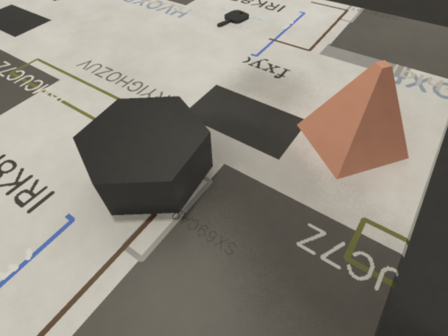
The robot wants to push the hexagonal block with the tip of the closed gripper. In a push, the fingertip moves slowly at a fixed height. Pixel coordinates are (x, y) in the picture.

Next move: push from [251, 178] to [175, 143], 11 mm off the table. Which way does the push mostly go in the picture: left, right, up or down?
left

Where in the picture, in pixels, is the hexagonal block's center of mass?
[147, 152]

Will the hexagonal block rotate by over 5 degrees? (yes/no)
yes
